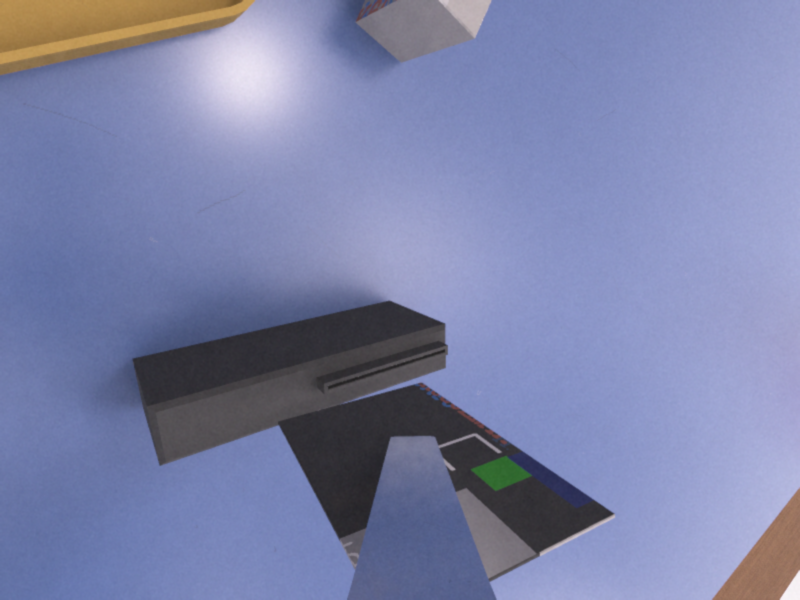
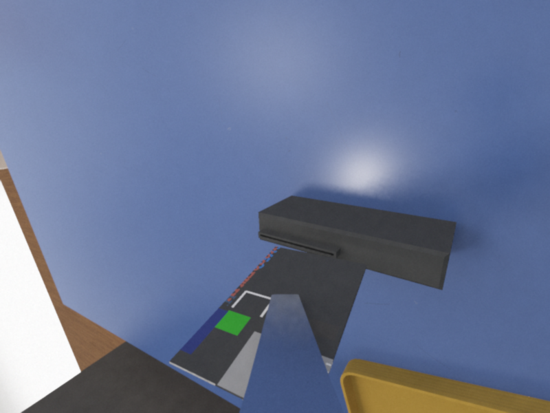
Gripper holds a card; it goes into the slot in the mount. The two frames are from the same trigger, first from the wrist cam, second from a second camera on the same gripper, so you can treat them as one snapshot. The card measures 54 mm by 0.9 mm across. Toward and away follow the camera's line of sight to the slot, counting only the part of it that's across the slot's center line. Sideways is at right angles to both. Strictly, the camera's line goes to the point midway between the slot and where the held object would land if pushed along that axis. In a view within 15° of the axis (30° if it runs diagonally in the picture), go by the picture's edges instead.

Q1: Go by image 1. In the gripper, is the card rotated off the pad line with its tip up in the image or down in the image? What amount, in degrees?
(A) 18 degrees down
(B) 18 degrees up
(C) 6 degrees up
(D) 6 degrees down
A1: D
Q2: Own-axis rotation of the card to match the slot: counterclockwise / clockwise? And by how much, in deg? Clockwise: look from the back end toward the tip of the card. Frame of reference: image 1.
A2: 0 degrees
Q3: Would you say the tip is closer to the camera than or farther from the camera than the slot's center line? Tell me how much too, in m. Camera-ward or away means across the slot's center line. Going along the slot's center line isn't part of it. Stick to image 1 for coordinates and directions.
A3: closer, 0.0131 m
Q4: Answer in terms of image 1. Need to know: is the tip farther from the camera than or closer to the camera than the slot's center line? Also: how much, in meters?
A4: closer, 0.0131 m
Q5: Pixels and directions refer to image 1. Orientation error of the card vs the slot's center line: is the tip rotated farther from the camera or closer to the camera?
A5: farther
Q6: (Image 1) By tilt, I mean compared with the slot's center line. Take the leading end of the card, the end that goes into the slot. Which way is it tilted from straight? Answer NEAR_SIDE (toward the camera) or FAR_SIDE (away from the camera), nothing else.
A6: FAR_SIDE
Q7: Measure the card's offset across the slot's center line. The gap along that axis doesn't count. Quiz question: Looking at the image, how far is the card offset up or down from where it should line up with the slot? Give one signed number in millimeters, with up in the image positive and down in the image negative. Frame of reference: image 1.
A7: -17.8 mm
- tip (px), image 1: (354, 401)
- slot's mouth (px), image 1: (391, 367)
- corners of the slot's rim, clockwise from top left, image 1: (330, 385), (443, 350), (443, 352), (330, 388)
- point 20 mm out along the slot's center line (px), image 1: (421, 387)
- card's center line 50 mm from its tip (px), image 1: (424, 472)
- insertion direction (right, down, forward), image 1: [-0.56, -0.22, 0.80]
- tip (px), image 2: (318, 255)
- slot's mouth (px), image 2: (293, 244)
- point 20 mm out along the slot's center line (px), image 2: (276, 257)
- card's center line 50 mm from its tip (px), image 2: (279, 315)
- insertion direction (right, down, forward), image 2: [0.56, -0.30, 0.77]
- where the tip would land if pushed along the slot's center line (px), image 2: (325, 248)
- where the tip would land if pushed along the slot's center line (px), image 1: (341, 391)
